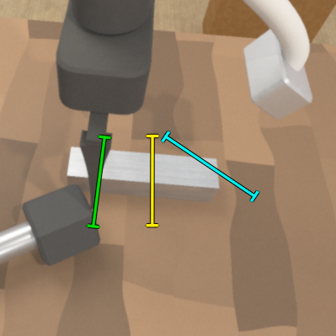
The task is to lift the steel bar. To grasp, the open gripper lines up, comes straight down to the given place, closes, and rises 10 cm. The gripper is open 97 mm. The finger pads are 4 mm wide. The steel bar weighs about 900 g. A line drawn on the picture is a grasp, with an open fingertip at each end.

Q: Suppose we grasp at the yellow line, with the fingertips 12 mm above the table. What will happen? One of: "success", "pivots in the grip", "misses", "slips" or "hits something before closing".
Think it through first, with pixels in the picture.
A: Open fingertips: (152, 225) and (152, 136)
Way in: clear.
The fingers overlap it by 16 mm from their tips.
Width at the pads: 30 mm
Once gripped, the pads press on it head-on.
Weight: about 900 g
Center of mass: (141, 174), 11 mm horizontally from the middle of where it's gripped
The pads can hold that.
Answer: success
